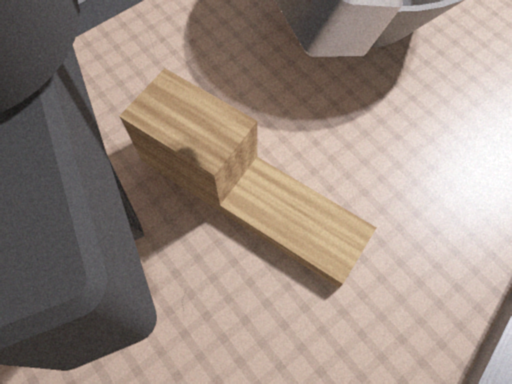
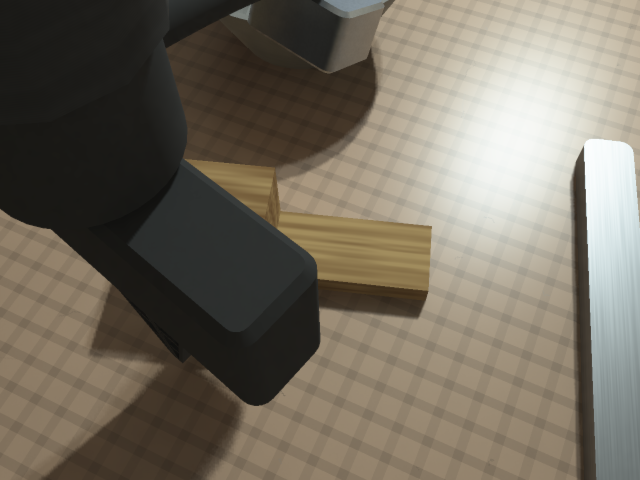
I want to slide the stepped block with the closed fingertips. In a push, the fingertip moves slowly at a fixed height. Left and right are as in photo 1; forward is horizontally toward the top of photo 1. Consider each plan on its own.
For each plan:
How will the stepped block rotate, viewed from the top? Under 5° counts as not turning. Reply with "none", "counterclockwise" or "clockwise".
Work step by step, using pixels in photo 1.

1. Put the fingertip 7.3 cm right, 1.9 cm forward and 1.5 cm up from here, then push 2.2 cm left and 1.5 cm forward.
Center of mass: (217, 160)
Path: (271, 189) to (227, 163)
Looking along the push, its line passes 0.1 cm left of the center of mass.
That leaves almost no lever to turn it.
Answer: none

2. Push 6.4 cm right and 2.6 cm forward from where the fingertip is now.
Center of mass: (217, 160)
Path: (129, 235) to (253, 188)
Looking along the push, its line passes 1.9 cm right of the center of mass.
Pushing on the right turns it counterclockwise.
Answer: counterclockwise

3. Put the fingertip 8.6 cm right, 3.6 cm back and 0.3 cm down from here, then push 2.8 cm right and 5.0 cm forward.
Center of mass: (217, 160)
Path: (298, 306) to (346, 212)
Looking along the push, its line passes 7.2 cm right of the center of mass.
Pushing on the right turns it counterclockwise.
Answer: counterclockwise

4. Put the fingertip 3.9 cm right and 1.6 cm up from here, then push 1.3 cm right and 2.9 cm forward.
Center of mass: (217, 160)
Path: (201, 224) to (230, 170)
Looking along the push, its line passes 1.1 cm right of the center of mass.
Pushing on the right turns it counterclockwise.
Answer: counterclockwise

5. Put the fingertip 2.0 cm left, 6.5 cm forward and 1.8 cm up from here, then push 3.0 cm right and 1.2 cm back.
Center of mass: (217, 160)
Path: (97, 110) to (150, 129)
Looking along the push, its line passes 0.1 cm right of the center of mass.
That leaves almost no lever to turn it.
Answer: none
